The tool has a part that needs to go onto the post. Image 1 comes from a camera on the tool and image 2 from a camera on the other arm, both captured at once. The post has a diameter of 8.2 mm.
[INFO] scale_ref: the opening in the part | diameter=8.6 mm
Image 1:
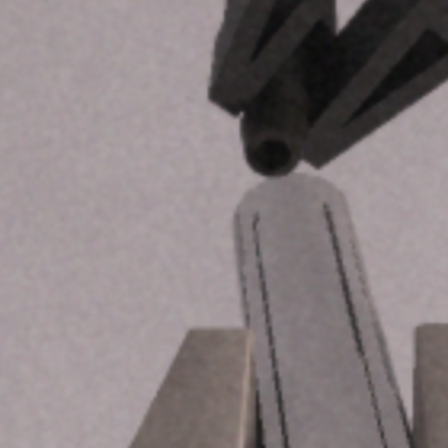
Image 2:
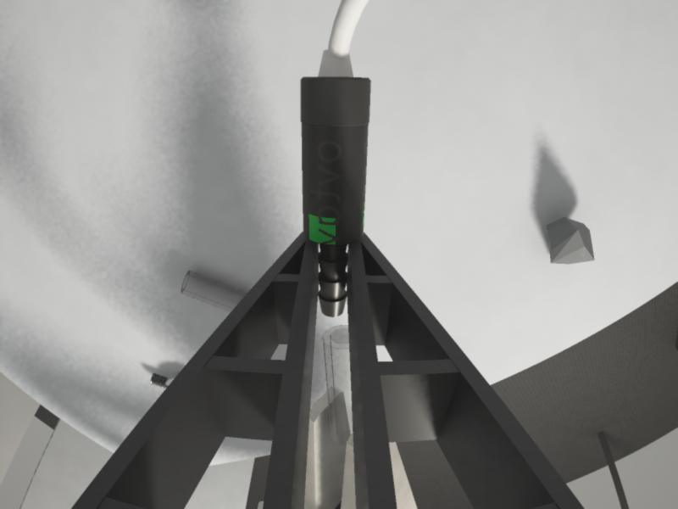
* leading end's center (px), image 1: [292, 224]
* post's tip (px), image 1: [272, 154]
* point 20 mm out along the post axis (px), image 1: [267, 255]
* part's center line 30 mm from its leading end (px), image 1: [325, 394]
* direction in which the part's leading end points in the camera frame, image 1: [-0.17, -0.46, 0.87]
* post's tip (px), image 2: [332, 310]
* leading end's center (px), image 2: [343, 335]
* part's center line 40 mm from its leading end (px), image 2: [348, 423]
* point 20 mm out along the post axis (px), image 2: [331, 360]
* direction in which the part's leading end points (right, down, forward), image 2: [-0.04, -0.93, -0.37]
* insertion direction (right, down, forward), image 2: [0.02, -0.88, -0.47]
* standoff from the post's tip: 10.3 mm
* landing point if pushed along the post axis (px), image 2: [344, 308]
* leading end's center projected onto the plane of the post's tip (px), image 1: [294, 174]
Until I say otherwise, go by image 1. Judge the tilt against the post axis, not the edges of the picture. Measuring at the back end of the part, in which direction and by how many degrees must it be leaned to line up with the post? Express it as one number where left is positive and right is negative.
+6°
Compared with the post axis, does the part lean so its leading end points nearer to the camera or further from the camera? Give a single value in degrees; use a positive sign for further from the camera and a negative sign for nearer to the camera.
+3
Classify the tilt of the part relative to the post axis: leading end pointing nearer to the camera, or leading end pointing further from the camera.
further
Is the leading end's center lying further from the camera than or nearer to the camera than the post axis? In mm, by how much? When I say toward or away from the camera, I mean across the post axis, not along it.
further, 2.6 mm
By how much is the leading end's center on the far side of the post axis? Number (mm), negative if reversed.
+2.6
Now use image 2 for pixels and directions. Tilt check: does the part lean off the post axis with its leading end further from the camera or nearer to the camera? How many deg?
further, 6°
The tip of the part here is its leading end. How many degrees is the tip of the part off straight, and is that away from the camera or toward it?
6°, away from the camera
